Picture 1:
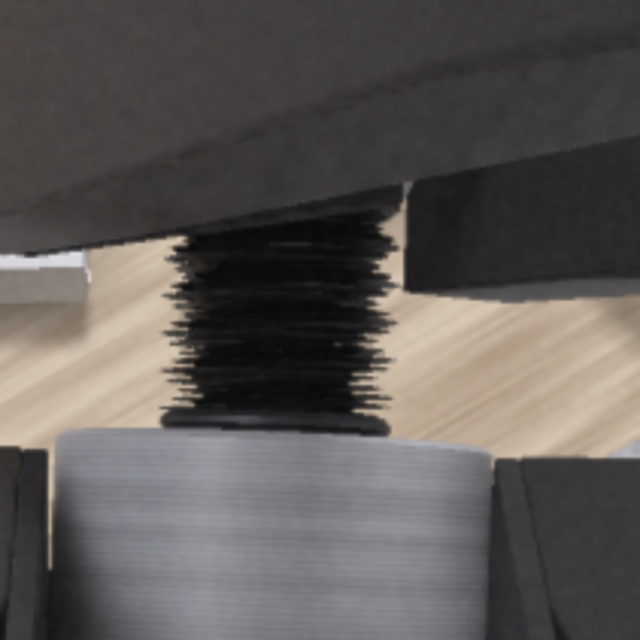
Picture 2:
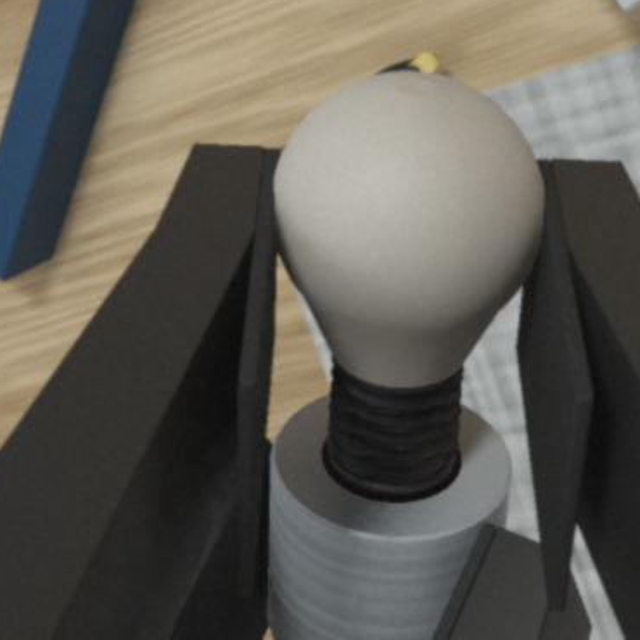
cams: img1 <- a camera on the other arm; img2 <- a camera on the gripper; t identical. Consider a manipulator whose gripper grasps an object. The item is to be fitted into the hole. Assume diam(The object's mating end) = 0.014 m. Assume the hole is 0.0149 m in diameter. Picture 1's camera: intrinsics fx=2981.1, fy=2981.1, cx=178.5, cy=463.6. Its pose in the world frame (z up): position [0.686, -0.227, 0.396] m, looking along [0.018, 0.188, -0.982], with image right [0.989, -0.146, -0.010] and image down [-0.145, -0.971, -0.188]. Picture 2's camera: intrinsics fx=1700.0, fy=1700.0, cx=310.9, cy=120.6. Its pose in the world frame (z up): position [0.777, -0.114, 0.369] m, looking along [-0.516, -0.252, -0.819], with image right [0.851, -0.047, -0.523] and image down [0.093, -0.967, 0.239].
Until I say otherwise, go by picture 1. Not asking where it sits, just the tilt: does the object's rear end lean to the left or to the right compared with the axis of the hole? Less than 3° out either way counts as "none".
none
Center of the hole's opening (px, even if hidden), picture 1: (273, 440)
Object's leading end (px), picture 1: (275, 434)
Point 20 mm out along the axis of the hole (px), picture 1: (288, 97)
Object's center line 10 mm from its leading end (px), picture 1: (281, 263)
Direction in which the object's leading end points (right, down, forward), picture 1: [-0.04, 1.00, -0.03]
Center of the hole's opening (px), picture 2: (391, 456)
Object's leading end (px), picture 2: (391, 454)
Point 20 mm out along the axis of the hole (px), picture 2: (402, 298)
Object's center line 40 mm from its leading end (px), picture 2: (413, 119)
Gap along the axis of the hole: 0 mm
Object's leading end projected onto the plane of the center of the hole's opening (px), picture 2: (391, 456)
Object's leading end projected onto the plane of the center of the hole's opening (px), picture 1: (274, 440)
